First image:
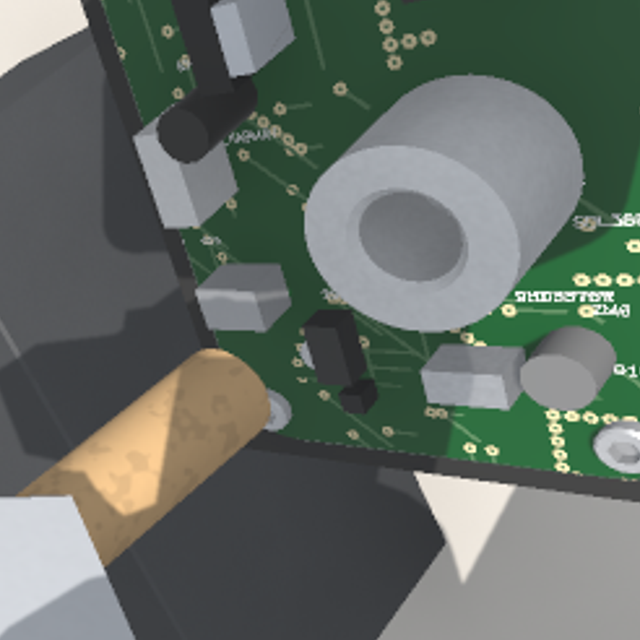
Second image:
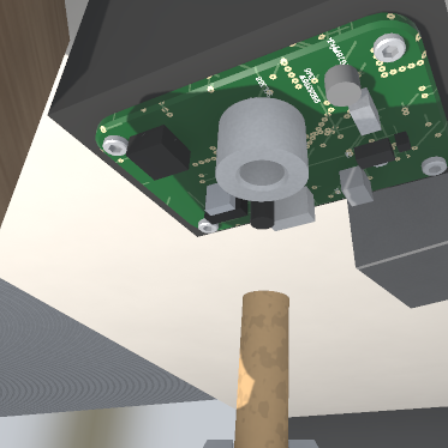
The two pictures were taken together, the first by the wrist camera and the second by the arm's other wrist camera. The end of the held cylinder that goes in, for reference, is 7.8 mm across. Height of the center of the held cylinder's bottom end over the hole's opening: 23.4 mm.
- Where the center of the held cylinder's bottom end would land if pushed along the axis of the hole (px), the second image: [265, 184]
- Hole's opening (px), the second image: [262, 176]
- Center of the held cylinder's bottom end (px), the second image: [266, 297]

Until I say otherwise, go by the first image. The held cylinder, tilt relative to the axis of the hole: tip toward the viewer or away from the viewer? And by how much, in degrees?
0°

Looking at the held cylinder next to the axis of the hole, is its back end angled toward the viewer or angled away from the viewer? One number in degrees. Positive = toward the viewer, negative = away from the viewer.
0
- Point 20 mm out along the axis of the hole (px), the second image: [262, 272]
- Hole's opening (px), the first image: [404, 242]
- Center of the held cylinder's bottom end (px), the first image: [226, 392]
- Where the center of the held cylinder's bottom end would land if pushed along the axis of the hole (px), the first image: [371, 237]
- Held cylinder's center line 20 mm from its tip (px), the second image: [261, 432]
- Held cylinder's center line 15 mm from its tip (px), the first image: [99, 498]
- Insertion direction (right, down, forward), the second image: [0.00, -0.78, 0.62]

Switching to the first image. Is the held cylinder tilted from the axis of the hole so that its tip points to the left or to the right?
Right

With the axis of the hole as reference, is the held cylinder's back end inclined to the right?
No

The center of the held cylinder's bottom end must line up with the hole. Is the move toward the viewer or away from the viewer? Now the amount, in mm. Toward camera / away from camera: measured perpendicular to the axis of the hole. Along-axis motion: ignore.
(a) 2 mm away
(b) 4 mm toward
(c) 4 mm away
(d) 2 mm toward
d
